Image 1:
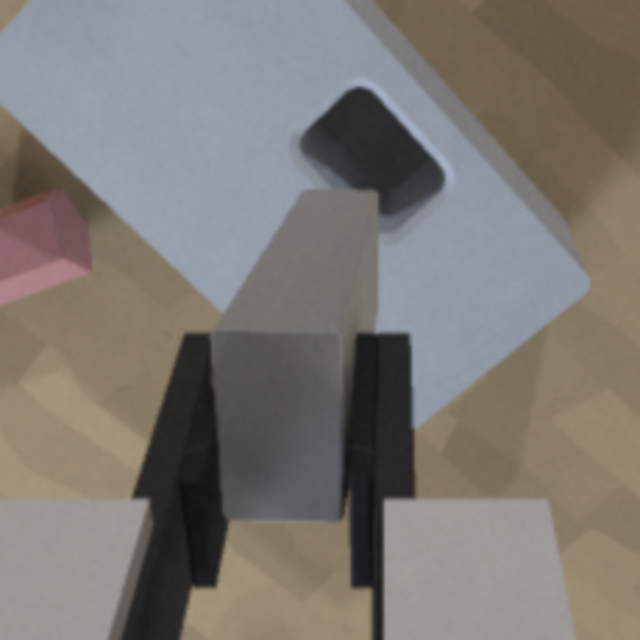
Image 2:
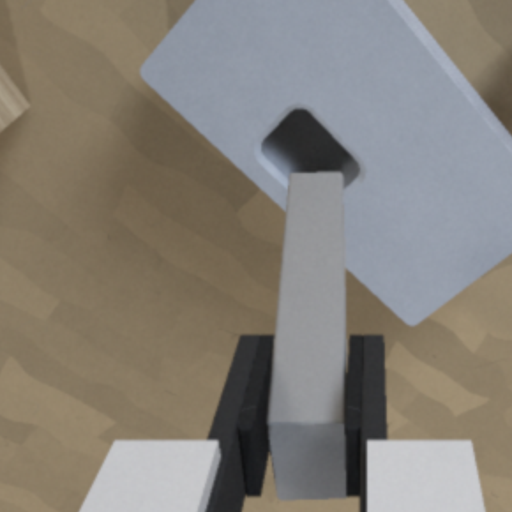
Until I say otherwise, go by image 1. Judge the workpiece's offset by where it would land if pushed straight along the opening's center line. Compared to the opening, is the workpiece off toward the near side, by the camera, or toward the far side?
Toward the far side, 4.1 mm.

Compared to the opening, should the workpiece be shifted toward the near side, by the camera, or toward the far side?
Toward the near side, 4.1 mm.

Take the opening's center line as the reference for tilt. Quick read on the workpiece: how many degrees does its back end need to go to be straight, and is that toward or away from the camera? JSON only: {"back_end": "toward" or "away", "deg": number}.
{"back_end": "away", "deg": 6}

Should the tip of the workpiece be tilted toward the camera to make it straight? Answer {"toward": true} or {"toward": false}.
{"toward": true}

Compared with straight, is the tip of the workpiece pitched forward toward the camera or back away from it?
The tip is pitched back away from the camera.

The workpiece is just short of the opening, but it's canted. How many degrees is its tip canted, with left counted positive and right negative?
-2°

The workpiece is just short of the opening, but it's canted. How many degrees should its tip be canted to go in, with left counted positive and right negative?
+2°

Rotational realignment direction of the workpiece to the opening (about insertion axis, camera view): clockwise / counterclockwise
counterclockwise

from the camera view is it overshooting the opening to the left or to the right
to the left

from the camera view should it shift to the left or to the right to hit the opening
to the right
